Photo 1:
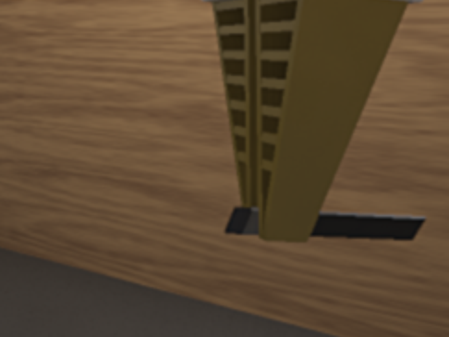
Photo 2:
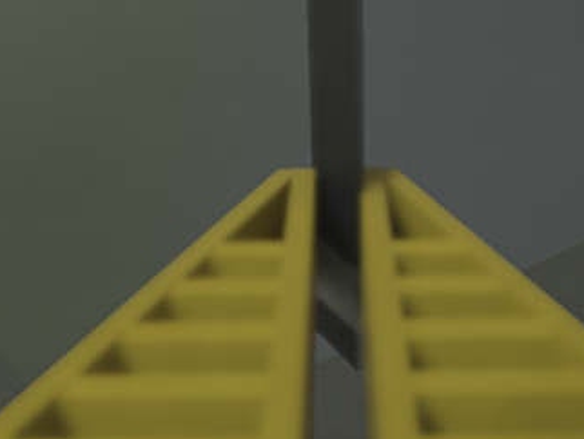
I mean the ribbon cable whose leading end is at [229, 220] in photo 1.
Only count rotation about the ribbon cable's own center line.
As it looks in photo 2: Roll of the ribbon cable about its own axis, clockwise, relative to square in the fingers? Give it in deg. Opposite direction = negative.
-32

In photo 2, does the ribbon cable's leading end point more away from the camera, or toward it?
Away

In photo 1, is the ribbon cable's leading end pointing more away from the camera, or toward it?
Toward
